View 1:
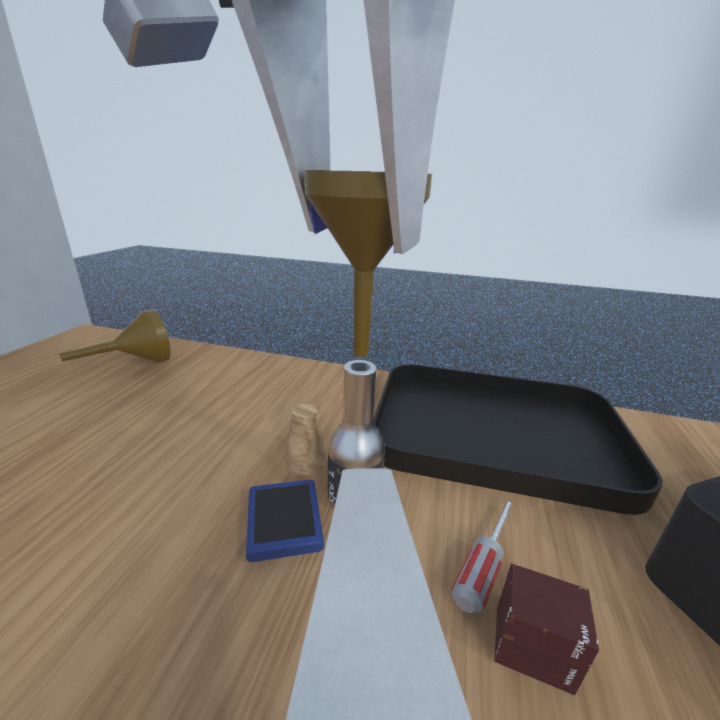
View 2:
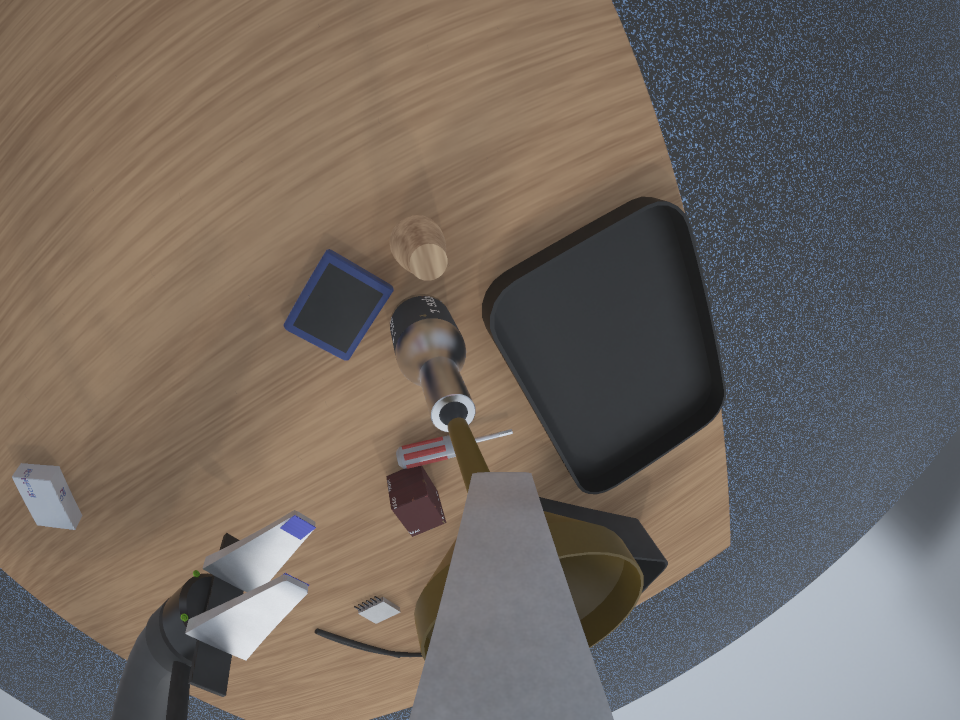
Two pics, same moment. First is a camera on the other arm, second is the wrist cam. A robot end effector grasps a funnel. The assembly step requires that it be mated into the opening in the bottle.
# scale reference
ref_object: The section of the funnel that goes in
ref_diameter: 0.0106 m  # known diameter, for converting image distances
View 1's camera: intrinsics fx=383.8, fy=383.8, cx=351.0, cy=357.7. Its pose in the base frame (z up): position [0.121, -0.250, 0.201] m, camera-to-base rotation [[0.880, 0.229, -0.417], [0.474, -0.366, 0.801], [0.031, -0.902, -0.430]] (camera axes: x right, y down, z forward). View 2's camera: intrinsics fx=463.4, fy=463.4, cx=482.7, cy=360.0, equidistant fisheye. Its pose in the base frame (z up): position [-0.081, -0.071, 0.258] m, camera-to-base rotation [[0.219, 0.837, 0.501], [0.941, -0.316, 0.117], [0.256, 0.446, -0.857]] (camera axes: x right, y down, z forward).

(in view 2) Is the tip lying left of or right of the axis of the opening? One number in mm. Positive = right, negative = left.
-0.2
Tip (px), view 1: (360, 353)
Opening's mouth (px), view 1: (360, 366)
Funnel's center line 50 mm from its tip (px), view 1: (364, 267)
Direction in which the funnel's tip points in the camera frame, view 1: [-0.02, 0.90, 0.43]
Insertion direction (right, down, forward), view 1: [-0.03, 0.90, 0.43]
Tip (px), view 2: (457, 426)
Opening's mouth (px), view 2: (453, 414)
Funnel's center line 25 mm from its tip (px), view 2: (472, 464)
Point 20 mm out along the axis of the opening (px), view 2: (464, 442)
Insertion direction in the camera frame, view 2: [-0.26, -0.45, 0.86]
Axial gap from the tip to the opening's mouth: 8.6 mm
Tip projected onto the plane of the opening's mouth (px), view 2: (453, 414)
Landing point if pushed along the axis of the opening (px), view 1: (360, 367)
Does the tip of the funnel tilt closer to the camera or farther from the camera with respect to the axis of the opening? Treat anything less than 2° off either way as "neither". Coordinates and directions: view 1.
neither
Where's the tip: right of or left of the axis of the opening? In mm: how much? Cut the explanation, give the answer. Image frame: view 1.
Right, 0.1 mm
